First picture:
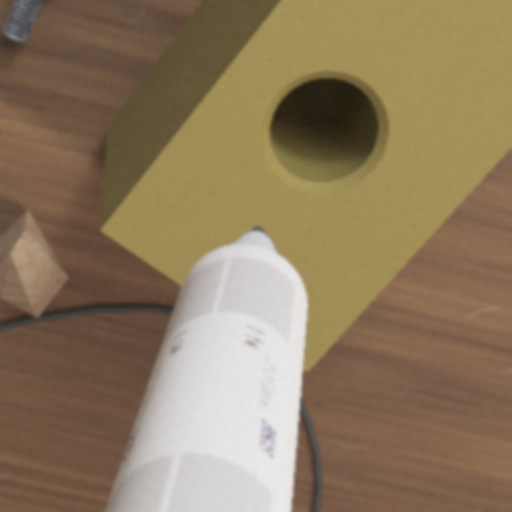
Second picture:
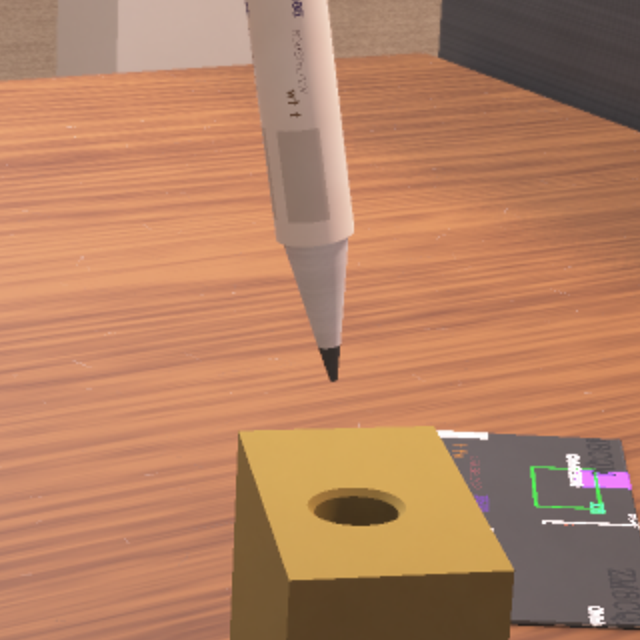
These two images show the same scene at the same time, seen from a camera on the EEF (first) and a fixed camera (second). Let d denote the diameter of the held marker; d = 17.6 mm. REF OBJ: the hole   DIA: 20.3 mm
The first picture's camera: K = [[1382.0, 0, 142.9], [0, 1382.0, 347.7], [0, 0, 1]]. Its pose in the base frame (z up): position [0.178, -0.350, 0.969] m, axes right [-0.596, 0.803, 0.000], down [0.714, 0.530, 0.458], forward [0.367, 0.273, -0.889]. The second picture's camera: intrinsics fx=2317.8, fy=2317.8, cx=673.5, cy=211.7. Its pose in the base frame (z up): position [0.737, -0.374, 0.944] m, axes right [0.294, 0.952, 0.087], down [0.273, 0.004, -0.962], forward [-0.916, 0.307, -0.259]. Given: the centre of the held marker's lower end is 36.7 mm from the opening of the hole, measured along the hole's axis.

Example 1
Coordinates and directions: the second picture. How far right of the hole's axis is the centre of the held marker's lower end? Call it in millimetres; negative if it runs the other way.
-7.0

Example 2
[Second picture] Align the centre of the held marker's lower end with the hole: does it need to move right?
yes

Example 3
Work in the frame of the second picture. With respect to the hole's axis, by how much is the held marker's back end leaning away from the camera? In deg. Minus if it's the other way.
-2.1

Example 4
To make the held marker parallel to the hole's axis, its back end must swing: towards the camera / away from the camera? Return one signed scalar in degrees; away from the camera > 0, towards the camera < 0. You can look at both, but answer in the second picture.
+2.1

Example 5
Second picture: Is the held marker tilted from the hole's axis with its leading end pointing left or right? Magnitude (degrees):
right, 9.4°

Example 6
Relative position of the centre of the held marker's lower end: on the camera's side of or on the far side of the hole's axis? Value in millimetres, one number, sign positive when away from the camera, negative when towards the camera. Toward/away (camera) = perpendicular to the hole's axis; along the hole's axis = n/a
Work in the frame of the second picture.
-13.7

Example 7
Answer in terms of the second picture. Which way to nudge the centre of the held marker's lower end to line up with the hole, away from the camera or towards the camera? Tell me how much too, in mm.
away, 13.7 mm
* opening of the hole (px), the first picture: (325,133)
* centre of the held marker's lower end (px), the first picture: (258,231)
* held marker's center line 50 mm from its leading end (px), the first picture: (234,343)
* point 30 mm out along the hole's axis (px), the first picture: (346,191)
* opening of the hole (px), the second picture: (357,506)
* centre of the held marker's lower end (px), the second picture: (333,380)
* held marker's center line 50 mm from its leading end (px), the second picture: (307,173)
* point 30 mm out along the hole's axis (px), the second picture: (363,388)
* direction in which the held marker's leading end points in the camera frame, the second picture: [0.07, 0.95, 0.31]
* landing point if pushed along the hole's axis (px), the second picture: (325,528)
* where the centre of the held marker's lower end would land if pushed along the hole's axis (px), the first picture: (243,155)

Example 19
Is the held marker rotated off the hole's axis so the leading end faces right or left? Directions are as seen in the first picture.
right
